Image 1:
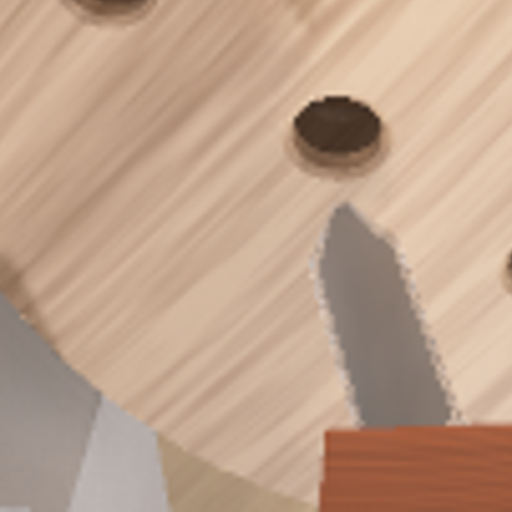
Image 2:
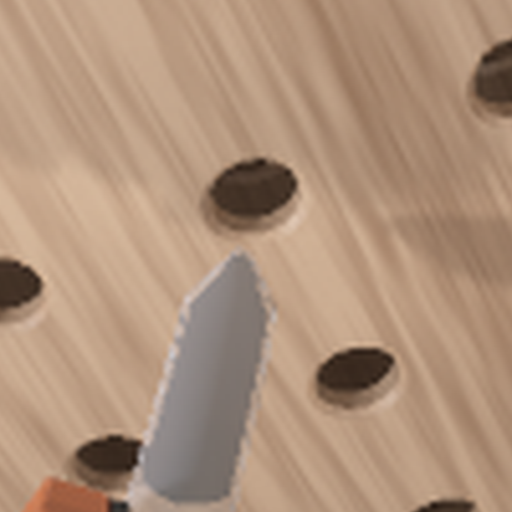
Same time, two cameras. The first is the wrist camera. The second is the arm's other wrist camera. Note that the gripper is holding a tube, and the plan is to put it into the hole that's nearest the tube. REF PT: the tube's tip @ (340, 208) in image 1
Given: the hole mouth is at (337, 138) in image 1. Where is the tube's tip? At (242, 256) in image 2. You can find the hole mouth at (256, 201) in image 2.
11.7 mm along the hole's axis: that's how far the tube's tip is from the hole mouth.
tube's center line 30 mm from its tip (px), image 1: (400, 399)
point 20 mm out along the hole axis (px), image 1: (328, 234)
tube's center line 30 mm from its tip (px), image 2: (193, 458)
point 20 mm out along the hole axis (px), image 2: (270, 299)
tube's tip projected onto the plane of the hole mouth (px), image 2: (235, 200)
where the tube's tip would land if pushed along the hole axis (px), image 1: (344, 153)
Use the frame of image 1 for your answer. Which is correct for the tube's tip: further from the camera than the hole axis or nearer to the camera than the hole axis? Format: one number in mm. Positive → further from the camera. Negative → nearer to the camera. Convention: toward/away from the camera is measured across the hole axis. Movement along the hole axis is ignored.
2.2
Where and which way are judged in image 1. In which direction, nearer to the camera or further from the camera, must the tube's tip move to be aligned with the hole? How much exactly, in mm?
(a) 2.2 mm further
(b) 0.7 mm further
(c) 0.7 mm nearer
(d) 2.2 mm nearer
d
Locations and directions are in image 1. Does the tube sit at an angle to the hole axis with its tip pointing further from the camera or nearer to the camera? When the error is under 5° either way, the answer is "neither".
nearer
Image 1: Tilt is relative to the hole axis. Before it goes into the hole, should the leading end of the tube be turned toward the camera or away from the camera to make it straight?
away
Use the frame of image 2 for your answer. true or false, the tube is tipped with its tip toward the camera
true
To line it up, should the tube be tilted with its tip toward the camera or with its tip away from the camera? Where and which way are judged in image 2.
Tilt it 7° with its tip away from the camera.
